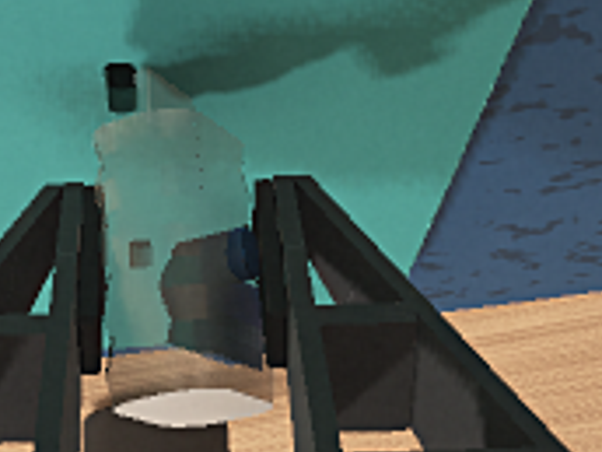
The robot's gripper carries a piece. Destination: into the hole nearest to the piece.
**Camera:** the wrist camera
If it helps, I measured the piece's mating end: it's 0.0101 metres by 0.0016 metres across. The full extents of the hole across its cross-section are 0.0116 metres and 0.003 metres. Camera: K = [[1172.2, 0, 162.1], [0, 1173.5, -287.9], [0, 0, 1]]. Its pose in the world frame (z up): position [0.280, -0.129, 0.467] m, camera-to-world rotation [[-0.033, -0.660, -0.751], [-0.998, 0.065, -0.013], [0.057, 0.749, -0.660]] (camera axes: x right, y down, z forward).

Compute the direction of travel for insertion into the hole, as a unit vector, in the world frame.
[0.00, 0.00, -1.00]
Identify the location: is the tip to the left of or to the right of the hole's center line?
right
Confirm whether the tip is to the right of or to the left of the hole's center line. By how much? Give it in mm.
4 mm right
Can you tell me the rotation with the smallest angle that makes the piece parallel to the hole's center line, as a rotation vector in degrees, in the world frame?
[-2, 1, 0]
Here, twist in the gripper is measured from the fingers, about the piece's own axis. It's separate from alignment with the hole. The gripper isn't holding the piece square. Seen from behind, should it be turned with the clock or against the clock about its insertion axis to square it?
It should be turned with the clock.
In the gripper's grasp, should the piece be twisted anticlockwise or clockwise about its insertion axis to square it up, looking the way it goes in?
Clockwise
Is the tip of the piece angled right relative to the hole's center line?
no
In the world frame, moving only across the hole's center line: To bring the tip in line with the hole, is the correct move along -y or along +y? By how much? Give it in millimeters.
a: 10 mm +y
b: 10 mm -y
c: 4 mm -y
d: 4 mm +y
d
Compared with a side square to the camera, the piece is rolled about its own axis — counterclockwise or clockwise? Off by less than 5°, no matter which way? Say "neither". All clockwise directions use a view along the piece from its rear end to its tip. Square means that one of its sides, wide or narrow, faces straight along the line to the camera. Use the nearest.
counterclockwise
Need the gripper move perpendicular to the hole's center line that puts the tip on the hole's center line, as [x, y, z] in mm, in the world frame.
[-0.6, 4.1, 0.0]
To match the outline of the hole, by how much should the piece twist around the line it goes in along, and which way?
Clockwise, 26°.
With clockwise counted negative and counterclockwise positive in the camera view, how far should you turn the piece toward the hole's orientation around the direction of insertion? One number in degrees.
-26°
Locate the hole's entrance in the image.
(121, 88)
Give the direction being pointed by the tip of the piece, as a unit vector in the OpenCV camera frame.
[-0.09, -0.76, 0.65]
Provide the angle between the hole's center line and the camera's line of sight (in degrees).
66
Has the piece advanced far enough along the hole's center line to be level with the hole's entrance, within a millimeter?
yes
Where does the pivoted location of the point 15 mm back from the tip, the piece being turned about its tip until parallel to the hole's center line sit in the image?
(174, 252)
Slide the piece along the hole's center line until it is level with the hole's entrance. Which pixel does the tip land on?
(164, 83)
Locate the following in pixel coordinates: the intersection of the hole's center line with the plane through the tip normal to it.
(121, 91)
